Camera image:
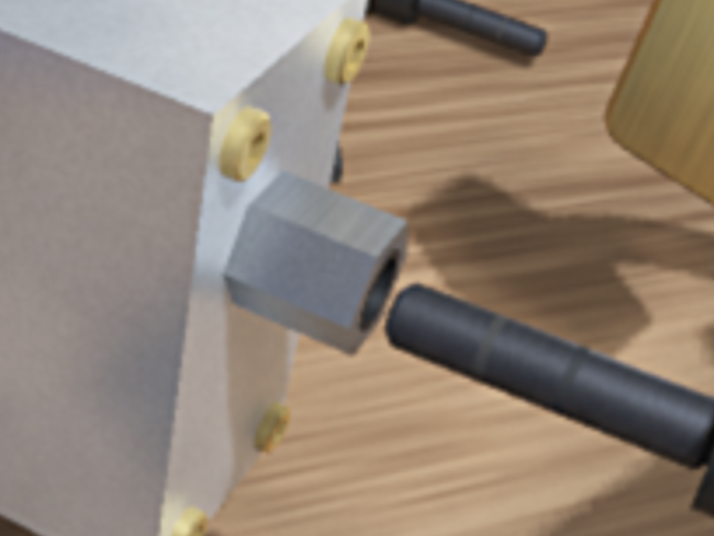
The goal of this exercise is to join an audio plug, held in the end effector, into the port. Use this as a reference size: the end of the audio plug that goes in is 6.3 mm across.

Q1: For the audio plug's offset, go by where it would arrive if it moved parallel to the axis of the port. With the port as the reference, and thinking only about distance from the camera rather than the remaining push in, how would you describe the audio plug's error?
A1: Closer to the camera than the target

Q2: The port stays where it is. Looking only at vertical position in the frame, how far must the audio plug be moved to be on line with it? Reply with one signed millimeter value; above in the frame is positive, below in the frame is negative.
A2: +1.3 mm

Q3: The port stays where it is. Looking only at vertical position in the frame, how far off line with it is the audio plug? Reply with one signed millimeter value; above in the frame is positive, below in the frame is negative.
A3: -1.3 mm

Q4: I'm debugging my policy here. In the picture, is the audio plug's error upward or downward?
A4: Downward
